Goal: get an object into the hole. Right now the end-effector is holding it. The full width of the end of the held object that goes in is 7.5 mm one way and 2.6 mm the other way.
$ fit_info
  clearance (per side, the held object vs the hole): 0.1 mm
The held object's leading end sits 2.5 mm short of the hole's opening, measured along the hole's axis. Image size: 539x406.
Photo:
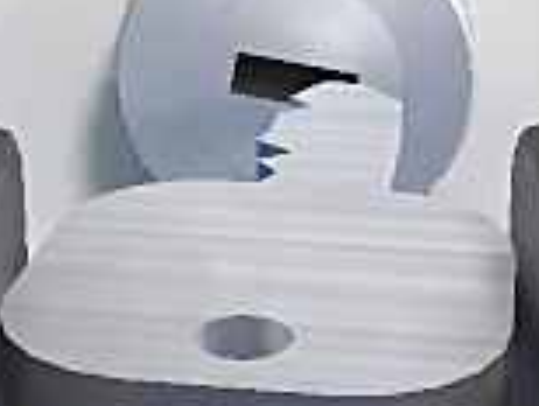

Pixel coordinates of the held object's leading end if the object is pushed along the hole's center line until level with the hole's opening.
[343, 87]
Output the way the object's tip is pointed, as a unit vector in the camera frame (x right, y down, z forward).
[0.16, -0.23, 0.96]
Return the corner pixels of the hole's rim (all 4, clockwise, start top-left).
[237, 51], [359, 74], [350, 115], [229, 92]
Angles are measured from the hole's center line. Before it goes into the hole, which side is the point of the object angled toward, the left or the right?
It's angled toward the right.
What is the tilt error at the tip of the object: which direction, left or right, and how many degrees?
Right, 7°
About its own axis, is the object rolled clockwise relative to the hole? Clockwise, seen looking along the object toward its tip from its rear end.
No
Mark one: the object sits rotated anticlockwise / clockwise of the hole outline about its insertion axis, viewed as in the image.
anticlockwise
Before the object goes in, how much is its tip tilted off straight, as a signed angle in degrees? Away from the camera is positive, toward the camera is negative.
+4°
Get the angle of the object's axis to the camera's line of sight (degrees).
19 degrees
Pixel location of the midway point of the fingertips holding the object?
[267, 263]
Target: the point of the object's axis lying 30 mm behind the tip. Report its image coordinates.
[265, 317]
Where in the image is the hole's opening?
[294, 83]
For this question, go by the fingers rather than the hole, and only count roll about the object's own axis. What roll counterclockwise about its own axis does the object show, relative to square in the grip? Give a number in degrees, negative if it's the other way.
0
